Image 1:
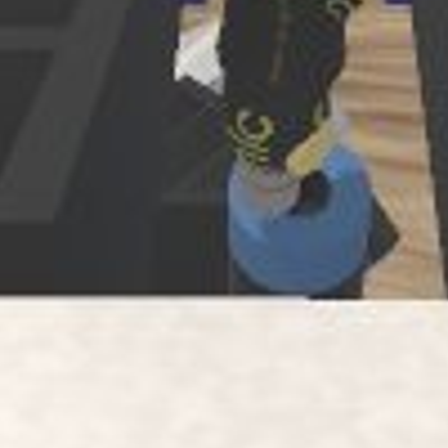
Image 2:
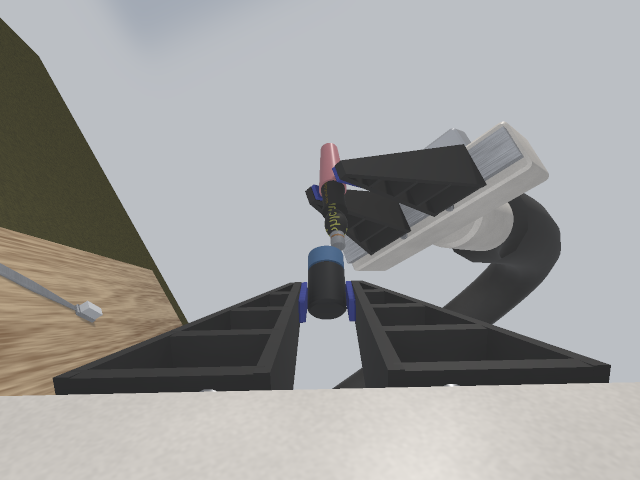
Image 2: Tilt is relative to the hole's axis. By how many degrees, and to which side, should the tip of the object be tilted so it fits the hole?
2° to the left
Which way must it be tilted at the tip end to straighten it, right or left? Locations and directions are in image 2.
left
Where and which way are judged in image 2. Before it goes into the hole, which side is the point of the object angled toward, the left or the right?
It's angled toward the right.
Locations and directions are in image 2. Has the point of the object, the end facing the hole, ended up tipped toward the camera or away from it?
Toward the camera
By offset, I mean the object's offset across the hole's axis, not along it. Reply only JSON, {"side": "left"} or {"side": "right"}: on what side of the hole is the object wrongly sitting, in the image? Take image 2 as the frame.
{"side": "right"}
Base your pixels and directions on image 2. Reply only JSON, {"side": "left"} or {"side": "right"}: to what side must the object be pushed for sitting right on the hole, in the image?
{"side": "left"}
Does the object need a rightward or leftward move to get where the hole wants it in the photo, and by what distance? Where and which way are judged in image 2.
Leftward, 5 mm
